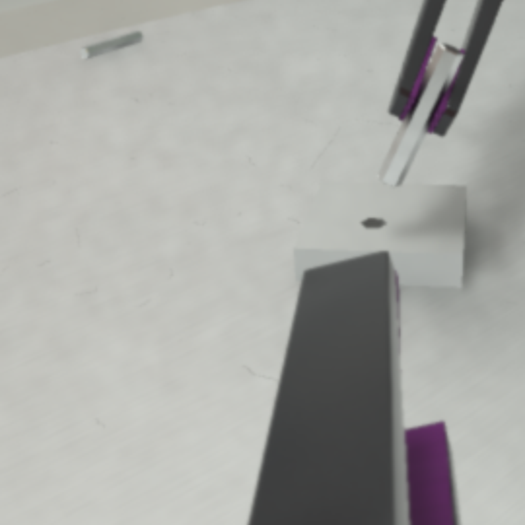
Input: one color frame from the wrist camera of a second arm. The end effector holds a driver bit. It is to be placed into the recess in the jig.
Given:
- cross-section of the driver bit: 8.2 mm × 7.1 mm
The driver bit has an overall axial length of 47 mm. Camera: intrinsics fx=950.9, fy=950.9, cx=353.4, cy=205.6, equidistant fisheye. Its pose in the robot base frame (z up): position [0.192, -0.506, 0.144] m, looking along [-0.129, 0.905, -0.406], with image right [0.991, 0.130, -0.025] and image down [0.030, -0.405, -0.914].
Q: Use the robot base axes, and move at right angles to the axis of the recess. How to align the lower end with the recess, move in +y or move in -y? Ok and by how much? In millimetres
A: +y, 7.6 mm
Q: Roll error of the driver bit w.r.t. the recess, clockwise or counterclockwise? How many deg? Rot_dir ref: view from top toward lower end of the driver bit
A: Unclear from this view: probably between 8° clockwise and 27° counterclockwise. A closer look or another angle would help.
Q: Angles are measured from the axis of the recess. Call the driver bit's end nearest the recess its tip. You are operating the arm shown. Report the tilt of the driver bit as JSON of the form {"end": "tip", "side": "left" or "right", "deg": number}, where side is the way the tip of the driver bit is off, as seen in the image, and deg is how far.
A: {"end": "tip", "side": "left", "deg": 24}
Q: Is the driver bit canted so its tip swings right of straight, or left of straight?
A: Left
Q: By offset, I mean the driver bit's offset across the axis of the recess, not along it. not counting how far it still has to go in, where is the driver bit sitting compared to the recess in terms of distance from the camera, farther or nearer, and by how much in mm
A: nearer, 8.2 mm
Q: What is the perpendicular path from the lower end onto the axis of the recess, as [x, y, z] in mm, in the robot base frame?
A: [-6.0, 7.6, 0.0]
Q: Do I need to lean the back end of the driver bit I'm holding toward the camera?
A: No.
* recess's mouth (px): [373, 223]
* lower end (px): [388, 181]
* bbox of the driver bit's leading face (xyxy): [379, 175, 398, 187]
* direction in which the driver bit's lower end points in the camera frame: [-0.38, 0.82, 0.42]
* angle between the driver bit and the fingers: 62°
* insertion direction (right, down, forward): [0.03, 0.91, 0.41]
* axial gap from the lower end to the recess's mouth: 18.2 mm
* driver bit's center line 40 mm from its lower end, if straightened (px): [387, 57]
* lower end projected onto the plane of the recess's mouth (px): [389, 233]
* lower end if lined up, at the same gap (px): [372, 171]
